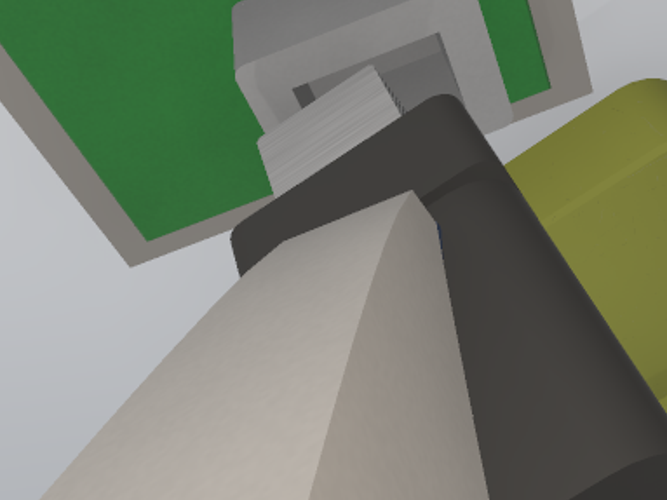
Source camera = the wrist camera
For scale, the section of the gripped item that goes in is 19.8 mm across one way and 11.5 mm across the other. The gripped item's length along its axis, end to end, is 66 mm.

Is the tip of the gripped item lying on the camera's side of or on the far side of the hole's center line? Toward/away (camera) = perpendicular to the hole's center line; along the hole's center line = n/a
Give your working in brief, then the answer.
Leading end at (332, 124), hole at (381, 98)
Gap along the axis ≈ 1.8 mm
Pushed straight in, it lands at (331, 117)
Its miss has a component of 6.1 px away from the camera
Scale that way ≈ 5.52 px/mm
Offset = 6.1 / 5.52 = 1.1 mm
Answer: Far side

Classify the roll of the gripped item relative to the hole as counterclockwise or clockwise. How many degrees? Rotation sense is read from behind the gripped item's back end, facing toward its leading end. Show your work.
Across its leading end, its midline runs from (279, 159) to (386, 88)
Matched to the hole, that would run from (274, 152) to (390, 96)
So it's rolled about 11° counterclockwise
Answer: Counterclockwise, 11 degrees

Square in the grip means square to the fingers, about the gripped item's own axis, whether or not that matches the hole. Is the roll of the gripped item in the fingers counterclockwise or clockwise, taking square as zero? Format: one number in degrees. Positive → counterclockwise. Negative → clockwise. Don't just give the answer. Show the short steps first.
Across its leading end, its midline runs from (279, 159) to (386, 88)
Square in the fingers, that would run from (278, 158) to (387, 89)
So it's rolled about 1° counterclockwise
Answer: 1

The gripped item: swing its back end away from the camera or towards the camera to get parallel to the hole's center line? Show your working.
Leading end at (332, 124)
50 mm back along its center line: (464, 414)
If it were straight, that would be at (393, 415)
The difference has a component of 22.7 px away from the camera
At about 5.89 px/mm, that's 22.7 / 5.89 = 3.9 mm
Its back end leans asin(3.9 / 50) = 4° that way, so its leading end points towards the camera
Answer: Towards

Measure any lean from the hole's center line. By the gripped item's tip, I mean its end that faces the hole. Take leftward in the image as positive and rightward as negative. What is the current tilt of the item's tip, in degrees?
8°

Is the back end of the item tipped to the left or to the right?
right

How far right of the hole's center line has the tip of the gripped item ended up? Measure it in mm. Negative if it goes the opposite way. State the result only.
-7.8

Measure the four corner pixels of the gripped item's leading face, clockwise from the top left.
(259, 137), (368, 64), (402, 110), (299, 179)

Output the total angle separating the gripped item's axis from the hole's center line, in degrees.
9 degrees

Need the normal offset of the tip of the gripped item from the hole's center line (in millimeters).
7.9 mm
